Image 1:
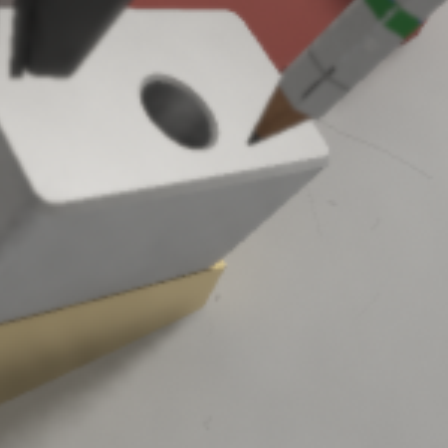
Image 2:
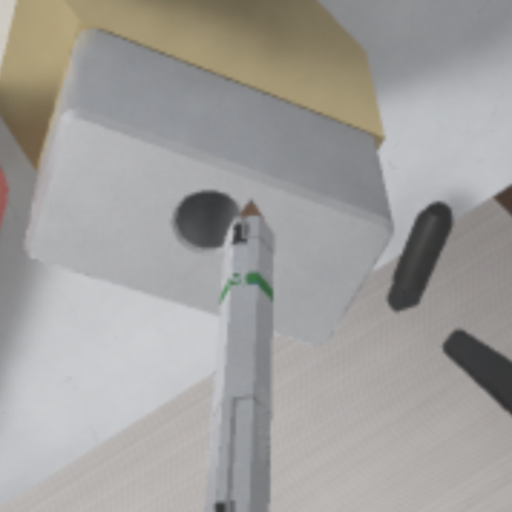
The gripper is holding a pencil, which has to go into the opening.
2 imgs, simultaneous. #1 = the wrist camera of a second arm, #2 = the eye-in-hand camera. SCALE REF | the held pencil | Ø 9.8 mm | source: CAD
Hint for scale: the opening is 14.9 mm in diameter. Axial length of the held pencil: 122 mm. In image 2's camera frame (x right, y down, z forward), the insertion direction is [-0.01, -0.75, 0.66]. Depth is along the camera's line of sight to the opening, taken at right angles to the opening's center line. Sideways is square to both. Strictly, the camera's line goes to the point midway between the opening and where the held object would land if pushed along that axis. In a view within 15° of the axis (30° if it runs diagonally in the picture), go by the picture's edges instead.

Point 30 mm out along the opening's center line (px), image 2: (209, 307)
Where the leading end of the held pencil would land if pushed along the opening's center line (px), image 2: (249, 173)
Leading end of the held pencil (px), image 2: (251, 201)
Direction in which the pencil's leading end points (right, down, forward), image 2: [0.04, -0.73, 0.68]
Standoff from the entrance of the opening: 11 mm
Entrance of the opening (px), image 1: (179, 111)

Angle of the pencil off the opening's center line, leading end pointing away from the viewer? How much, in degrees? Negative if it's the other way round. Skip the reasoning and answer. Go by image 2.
+1.3
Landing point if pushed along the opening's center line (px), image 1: (208, 183)
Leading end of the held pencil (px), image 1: (248, 144)

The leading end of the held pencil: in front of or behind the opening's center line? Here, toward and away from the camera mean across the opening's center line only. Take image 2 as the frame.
In front
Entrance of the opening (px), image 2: (209, 223)
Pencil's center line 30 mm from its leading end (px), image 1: (380, 18)
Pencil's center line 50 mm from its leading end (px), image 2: (244, 357)

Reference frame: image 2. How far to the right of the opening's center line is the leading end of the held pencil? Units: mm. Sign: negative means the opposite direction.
+9
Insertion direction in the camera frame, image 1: [-0.51, 0.62, 0.60]

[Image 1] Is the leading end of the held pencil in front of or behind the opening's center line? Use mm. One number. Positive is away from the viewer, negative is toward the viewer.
-9
